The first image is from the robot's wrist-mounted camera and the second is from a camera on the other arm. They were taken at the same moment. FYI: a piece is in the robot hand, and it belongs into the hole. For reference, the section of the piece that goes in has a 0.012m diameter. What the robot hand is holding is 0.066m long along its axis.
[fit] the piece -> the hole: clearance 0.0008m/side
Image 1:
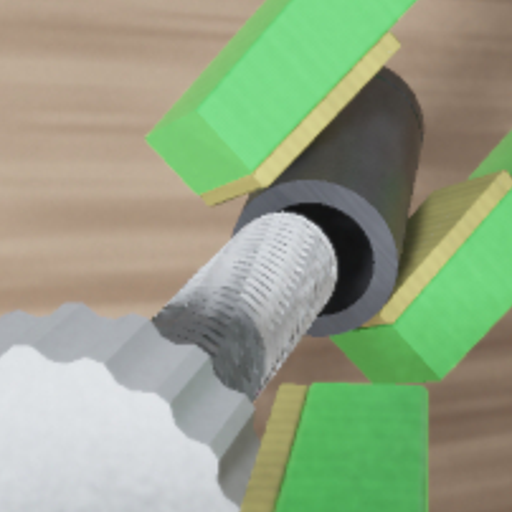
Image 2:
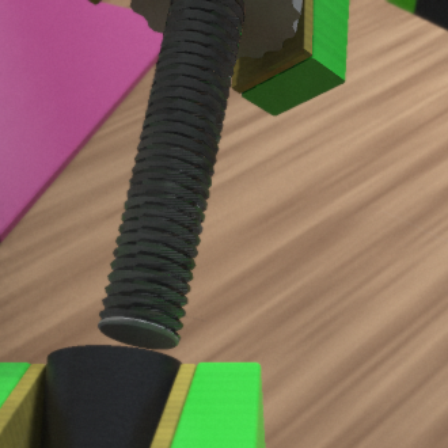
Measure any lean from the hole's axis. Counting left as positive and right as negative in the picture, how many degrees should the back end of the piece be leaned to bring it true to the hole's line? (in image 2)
8°

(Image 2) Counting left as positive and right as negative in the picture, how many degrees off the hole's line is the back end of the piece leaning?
-8°

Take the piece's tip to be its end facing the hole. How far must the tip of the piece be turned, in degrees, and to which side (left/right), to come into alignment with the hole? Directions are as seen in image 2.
8 degrees, right

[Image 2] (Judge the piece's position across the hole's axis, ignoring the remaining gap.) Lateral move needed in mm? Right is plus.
-2.7 mm

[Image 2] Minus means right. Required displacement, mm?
2.7 mm
